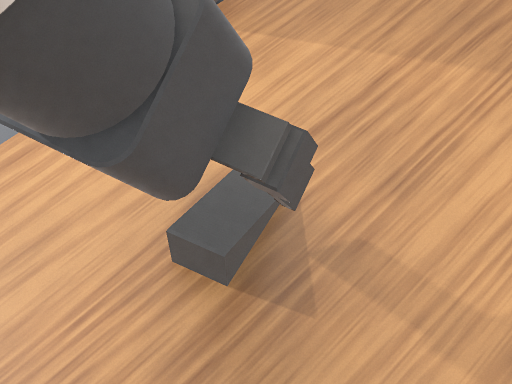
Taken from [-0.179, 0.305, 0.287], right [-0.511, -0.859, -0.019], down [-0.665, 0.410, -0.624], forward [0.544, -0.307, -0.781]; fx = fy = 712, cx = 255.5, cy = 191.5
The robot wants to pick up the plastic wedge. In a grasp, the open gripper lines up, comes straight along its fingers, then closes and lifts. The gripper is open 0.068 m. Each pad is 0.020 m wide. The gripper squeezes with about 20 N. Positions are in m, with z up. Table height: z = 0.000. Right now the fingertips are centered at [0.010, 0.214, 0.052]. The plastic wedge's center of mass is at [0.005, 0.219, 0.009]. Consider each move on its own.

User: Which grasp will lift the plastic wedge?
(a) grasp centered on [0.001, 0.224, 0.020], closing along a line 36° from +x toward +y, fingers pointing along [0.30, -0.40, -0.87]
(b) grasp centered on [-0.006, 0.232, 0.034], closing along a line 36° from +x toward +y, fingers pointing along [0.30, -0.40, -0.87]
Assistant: (a)

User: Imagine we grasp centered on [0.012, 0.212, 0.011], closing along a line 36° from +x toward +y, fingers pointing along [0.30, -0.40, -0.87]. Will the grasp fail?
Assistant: No.

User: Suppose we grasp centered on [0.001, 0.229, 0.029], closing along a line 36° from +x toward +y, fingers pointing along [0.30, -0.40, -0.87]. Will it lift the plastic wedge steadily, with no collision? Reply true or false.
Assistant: false

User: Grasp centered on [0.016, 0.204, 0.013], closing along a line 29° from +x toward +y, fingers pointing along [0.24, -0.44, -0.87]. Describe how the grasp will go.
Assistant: It's held firmly, and lifts cleanly.

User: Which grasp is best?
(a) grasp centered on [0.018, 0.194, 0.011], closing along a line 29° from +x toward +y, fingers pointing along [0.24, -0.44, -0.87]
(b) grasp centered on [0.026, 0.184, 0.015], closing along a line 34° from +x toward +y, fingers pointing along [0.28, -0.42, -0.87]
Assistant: (a)

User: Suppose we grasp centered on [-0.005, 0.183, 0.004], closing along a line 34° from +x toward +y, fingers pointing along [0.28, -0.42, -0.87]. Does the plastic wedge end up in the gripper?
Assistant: No

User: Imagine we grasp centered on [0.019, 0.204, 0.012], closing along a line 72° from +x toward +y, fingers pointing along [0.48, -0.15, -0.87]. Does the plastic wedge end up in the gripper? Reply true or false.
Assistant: false

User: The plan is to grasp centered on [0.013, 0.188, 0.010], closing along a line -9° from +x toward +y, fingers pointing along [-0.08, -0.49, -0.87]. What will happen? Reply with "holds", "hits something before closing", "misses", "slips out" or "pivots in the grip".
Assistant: slips out

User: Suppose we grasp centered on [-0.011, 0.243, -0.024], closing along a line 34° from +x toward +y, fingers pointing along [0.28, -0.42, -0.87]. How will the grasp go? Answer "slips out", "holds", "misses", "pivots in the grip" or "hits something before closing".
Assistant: hits something before closing
